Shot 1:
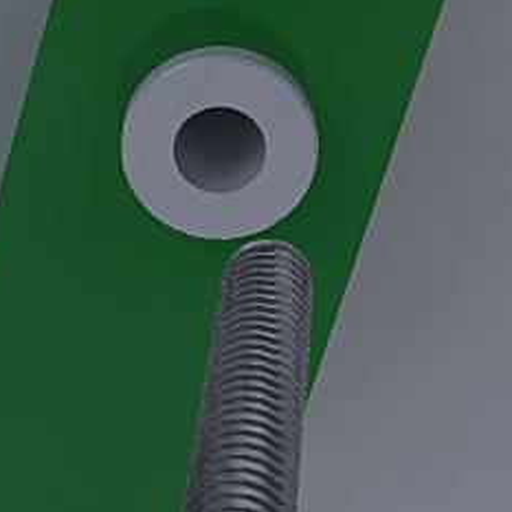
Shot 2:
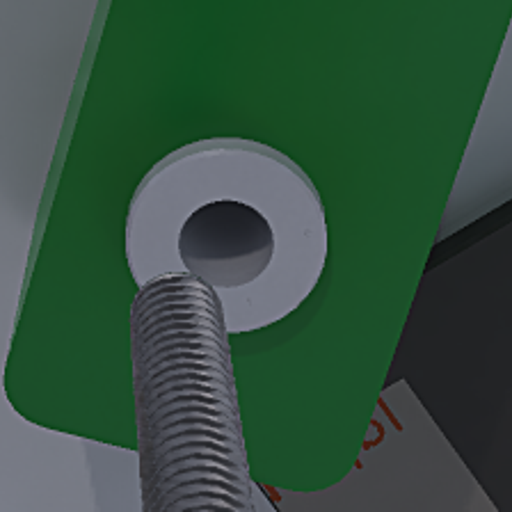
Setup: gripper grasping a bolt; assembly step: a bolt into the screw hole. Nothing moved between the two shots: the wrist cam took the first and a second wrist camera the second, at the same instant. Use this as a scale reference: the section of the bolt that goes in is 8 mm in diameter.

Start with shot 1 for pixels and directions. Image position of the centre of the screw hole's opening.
(219, 150)
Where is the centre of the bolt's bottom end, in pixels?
(268, 277)
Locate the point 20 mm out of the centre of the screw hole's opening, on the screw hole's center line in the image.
(218, 240)
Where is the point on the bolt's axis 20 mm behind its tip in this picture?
(254, 393)
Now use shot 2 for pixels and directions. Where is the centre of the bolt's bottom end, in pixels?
(175, 311)
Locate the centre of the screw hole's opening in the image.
(226, 244)
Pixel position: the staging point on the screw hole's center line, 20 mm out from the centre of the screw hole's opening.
(227, 348)
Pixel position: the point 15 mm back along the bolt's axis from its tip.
(186, 405)
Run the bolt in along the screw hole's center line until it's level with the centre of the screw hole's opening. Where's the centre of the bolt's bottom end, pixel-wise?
(180, 210)
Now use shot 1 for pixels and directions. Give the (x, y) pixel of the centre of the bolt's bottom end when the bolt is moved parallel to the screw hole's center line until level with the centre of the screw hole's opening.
(264, 184)
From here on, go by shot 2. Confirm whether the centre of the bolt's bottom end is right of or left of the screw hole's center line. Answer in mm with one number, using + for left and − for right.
4
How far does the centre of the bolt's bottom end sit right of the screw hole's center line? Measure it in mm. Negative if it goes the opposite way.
-4
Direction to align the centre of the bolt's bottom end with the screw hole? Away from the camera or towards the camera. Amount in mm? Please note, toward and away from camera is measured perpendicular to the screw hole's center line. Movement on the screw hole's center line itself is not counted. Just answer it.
away, 3 mm
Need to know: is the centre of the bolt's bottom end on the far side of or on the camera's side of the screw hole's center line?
camera's side
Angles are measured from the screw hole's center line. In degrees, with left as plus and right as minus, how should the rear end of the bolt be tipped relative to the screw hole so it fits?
+4°
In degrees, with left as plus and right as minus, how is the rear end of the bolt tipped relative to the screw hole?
-4°
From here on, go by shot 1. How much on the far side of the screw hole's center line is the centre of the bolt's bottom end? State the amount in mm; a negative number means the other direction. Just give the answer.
4
